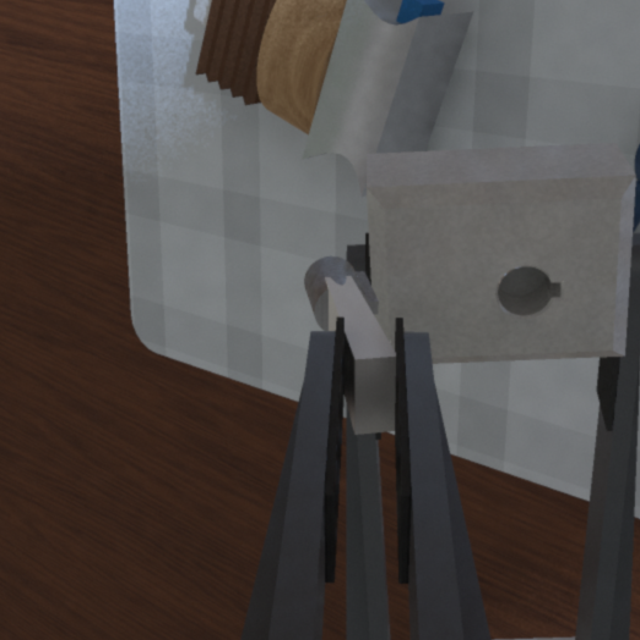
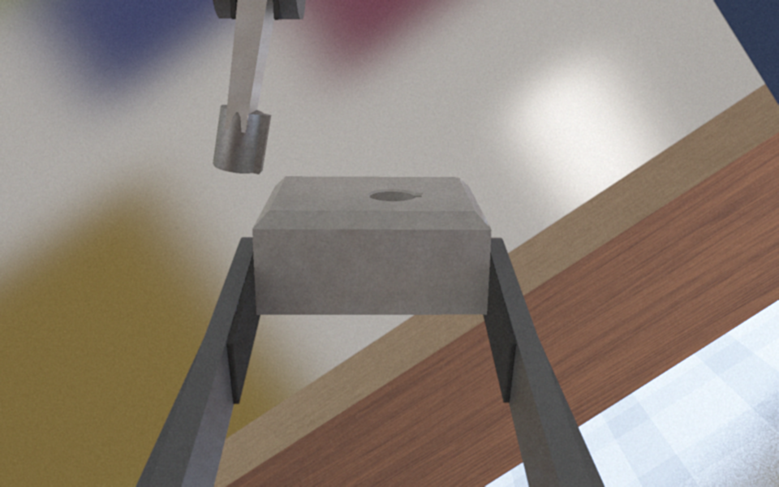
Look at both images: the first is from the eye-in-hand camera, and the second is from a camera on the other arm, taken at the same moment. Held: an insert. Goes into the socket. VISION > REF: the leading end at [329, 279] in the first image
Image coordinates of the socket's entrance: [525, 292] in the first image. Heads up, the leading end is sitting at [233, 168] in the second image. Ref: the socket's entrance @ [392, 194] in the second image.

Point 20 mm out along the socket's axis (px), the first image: [545, 364]
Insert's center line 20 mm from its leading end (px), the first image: [356, 346]
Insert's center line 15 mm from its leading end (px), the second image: [247, 77]
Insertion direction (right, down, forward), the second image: [-0.01, 0.95, 0.32]
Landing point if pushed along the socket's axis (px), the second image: [235, 187]
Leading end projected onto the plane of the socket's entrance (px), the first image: [330, 269]
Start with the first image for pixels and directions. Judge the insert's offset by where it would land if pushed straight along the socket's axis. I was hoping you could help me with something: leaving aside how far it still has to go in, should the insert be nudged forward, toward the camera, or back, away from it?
back
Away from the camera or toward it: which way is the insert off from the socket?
toward
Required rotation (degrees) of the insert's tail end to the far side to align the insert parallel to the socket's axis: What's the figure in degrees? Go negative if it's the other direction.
0
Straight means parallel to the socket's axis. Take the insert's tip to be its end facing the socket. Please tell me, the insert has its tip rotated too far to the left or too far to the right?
Too far to the left.
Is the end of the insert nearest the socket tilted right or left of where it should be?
left
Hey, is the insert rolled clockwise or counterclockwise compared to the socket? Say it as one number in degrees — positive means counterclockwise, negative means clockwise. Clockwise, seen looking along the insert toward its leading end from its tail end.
-3
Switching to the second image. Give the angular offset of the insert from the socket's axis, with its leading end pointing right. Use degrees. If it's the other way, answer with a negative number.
-11
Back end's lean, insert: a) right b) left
a
